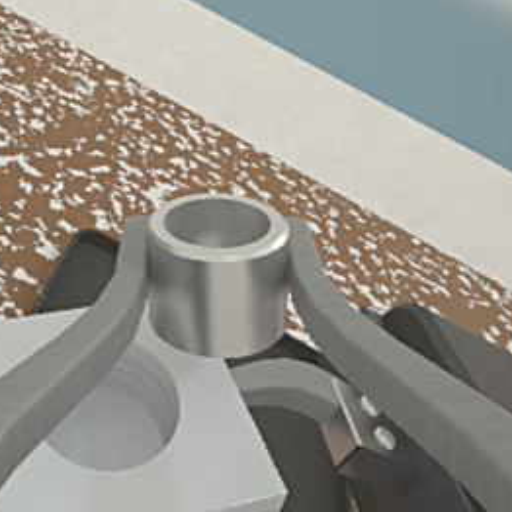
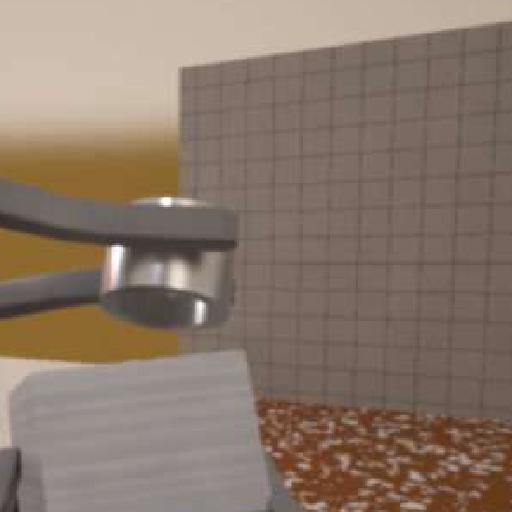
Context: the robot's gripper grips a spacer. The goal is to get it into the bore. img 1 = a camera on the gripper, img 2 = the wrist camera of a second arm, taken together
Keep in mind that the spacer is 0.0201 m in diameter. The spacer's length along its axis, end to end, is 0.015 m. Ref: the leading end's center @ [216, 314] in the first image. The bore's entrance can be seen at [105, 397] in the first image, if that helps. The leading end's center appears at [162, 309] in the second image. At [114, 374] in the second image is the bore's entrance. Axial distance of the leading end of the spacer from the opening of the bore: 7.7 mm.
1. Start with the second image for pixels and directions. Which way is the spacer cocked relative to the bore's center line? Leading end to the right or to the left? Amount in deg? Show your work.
Leading end at [162, 309]
10 mm back along its center line: [169, 252]
If it were straight, that would be at [152, 249]
The difference has a component of 16.8 px to the right
At about 6.35 px/mm, that's 16.8 / 6.35 = 2.6 mm
Its rear end leans asin(2.6 / 10) = 15° that way, so its leading end points to the left
Answer: Left, 15°

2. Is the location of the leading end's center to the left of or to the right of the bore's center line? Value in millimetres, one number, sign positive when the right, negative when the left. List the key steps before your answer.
Leading end at [162, 309], bore at [114, 374]
Gap along the axis ≈ 7.7 mm
Pushed straight in, it lands at [170, 358]
Its miss has a component of 57.6 px to the right
Scale that way ≈ 6.09 px/mm
Offset = 57.6 / 6.09 = 9.5 mm
Answer: 9.5

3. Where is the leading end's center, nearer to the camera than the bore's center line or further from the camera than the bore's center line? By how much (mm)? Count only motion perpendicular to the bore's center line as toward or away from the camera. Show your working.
The second image: leading end at [162, 309], bore at [114, 374]
The first image: leading end at [216, 314], bore at [105, 397]
Let g be the gap along the axis, d the offset away from the second image's camera, and s the offset to the right in the second image
s ≈ 9.5 mm
In the second image it looks 9.0 mm out along the axis: 1.0 g - 0.09 d = 9.0
In the first image it looks 13.6 mm across the axis (right is positive): -0.99 d - 0.15 s = 13.6
Solving: g = 7.6 mm, d = -15.2 mm
Answer: Nearer, 15.2 mm

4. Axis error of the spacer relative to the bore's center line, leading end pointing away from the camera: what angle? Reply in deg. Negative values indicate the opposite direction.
-10

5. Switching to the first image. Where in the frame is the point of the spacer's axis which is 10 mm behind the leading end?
[216, 252]

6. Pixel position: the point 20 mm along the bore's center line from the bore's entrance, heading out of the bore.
[125, 294]

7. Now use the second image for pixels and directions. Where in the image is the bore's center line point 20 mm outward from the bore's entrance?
[99, 267]

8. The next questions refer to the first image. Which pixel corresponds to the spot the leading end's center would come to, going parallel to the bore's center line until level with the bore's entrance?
[206, 350]

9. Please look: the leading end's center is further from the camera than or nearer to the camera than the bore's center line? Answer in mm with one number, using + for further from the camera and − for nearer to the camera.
12.9

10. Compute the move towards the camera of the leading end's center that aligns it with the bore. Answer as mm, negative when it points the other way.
12.9
